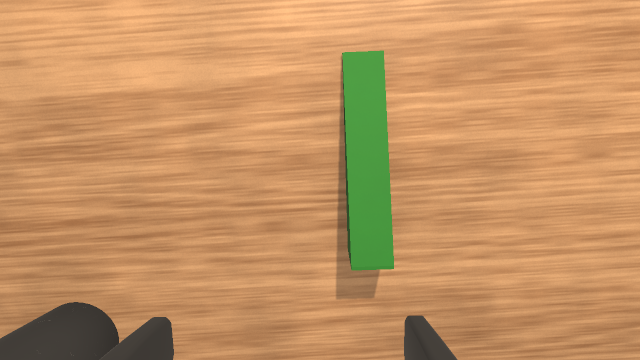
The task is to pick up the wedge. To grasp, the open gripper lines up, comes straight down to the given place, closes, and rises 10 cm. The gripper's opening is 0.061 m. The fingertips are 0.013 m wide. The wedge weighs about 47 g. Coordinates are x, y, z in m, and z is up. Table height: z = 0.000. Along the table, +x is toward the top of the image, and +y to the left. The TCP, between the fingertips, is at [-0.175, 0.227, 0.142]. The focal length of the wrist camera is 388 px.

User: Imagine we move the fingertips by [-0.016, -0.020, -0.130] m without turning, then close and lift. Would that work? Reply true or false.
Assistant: true
